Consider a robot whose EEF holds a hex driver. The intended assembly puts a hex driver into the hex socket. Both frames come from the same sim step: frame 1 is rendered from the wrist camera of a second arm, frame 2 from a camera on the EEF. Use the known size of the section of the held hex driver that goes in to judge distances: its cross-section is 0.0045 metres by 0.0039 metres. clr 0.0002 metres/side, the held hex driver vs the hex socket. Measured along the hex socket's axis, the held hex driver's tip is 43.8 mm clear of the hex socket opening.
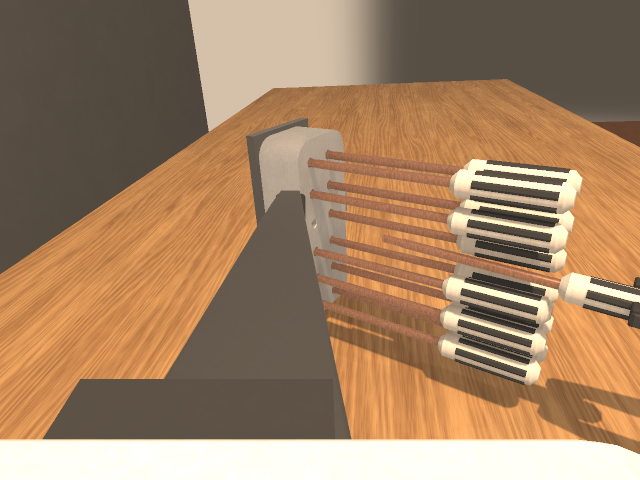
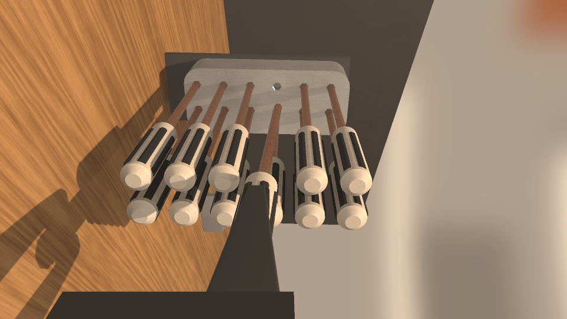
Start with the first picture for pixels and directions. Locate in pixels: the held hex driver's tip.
(383, 238)
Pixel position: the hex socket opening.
(314, 223)
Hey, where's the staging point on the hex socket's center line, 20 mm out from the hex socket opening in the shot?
(345, 230)
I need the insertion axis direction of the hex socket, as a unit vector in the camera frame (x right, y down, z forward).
[-0.83, -0.20, 0.52]
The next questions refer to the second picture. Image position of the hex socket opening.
(277, 86)
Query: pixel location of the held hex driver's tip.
(278, 106)
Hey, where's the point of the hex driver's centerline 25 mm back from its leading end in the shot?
(274, 124)
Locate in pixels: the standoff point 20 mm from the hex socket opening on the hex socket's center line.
(276, 96)
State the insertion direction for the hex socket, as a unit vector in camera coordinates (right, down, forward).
[0.02, -0.47, 0.88]
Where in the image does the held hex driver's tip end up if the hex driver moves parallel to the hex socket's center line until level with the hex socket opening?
(279, 83)
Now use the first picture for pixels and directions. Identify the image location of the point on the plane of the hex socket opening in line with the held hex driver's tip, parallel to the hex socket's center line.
(311, 222)
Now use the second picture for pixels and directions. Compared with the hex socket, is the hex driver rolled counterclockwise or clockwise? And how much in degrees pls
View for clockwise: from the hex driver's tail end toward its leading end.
Can't tell exactly from this view: probably between 11° clockwise and 24° counterclockwise. A closer look or another angle would help.
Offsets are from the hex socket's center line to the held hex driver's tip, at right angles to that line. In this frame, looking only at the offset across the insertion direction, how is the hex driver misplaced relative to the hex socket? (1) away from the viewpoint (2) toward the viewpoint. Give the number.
2
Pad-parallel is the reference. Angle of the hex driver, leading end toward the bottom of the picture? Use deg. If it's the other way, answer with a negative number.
-1
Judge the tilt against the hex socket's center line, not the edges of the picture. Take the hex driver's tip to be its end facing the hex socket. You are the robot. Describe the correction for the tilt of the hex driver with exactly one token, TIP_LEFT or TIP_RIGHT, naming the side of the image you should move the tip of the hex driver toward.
TIP_LEFT
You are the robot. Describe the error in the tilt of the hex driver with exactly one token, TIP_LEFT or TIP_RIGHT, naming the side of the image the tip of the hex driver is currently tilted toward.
TIP_RIGHT
